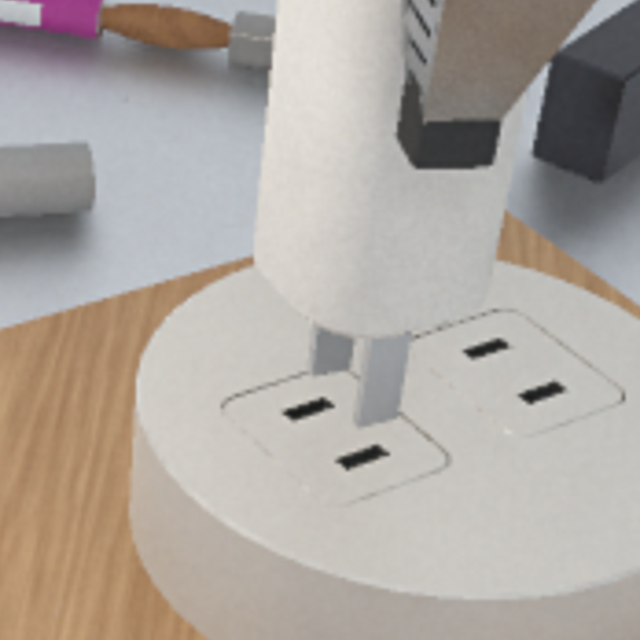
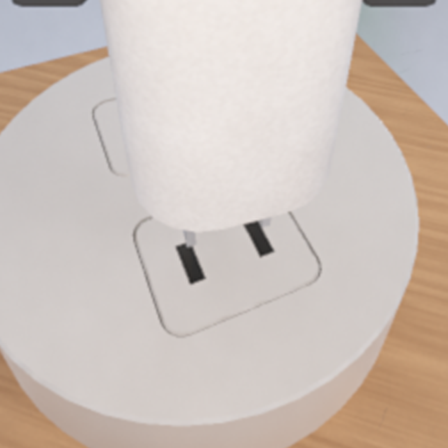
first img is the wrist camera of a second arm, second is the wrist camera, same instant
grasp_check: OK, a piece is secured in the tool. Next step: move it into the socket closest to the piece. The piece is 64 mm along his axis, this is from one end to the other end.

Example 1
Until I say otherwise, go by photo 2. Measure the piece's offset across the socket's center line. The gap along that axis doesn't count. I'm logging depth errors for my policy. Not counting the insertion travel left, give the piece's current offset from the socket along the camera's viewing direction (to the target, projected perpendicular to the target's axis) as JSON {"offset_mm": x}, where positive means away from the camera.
{"offset_mm": 1.6}
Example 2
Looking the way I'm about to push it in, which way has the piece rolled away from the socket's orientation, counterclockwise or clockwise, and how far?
Clockwise, 7°.
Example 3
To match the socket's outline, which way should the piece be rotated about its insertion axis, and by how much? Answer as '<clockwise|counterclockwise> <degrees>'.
counterclockwise 7
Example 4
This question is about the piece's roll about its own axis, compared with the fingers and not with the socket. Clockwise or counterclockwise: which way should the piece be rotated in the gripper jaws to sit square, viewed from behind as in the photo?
Clockwise
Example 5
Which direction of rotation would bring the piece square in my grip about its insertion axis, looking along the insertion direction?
Clockwise
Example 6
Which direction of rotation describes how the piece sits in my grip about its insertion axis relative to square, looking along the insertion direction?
Counterclockwise
